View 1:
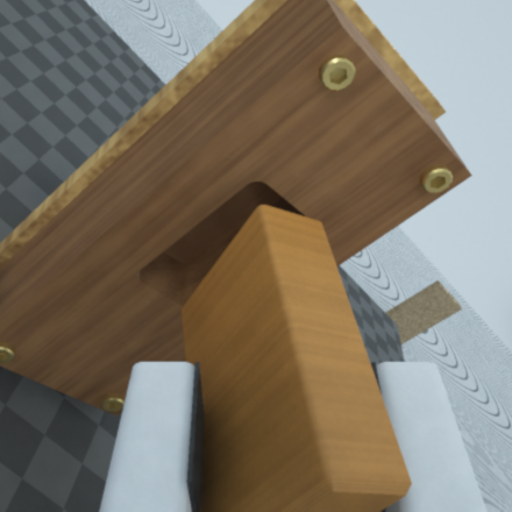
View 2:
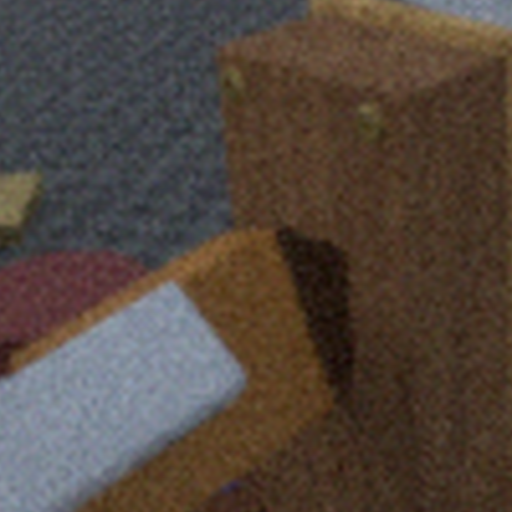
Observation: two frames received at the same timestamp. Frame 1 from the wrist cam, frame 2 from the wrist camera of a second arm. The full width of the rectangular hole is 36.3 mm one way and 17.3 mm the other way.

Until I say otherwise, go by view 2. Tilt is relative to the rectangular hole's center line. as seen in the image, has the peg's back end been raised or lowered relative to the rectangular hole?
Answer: it's been lowered.
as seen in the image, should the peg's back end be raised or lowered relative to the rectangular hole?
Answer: it should be raised.
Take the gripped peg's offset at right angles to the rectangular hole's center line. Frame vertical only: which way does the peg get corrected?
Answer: Toward the bottom
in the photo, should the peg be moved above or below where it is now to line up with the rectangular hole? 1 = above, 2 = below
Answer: 2
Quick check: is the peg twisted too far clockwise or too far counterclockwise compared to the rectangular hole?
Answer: counterclockwise
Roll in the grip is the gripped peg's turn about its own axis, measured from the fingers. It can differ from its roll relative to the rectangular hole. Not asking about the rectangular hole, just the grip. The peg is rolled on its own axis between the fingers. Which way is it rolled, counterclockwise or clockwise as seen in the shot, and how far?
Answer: Clockwise, 29.5°
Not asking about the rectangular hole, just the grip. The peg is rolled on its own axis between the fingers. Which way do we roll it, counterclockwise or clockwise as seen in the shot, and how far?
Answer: Counterclockwise, 29.5°
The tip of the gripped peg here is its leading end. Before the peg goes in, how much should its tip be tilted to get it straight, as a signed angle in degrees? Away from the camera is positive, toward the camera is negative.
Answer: -4.4°
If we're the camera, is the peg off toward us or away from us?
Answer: toward us
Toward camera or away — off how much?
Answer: 3.7 mm toward the camera.
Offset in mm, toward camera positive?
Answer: 3.7 mm
